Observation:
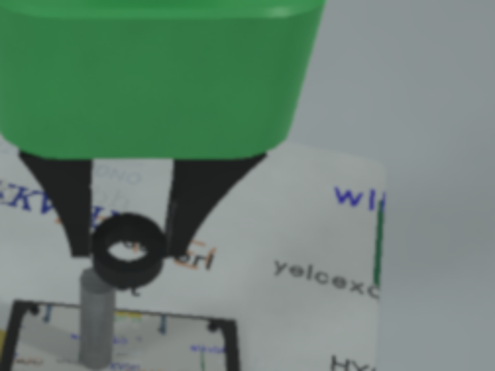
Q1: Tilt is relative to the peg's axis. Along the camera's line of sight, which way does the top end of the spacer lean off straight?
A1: Toward the camera

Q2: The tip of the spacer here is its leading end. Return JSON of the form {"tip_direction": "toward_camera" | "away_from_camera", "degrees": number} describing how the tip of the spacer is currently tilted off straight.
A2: {"tip_direction": "away_from_camera", "degrees": 8}

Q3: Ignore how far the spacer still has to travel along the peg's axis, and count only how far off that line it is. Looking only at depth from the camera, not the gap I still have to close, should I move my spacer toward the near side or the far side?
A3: Toward the far side.

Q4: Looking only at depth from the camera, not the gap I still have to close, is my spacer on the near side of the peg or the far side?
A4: It's on the near side.

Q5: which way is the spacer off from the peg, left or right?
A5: right

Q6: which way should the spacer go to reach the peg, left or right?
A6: left
